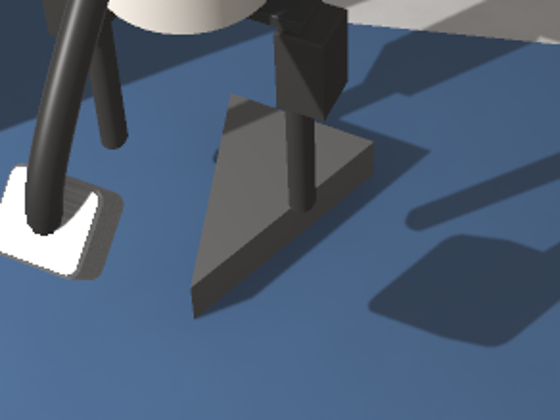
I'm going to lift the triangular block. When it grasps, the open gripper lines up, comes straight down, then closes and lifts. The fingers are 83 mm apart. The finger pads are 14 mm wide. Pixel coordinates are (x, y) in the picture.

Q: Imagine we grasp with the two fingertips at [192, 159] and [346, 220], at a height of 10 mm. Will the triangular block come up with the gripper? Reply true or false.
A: true
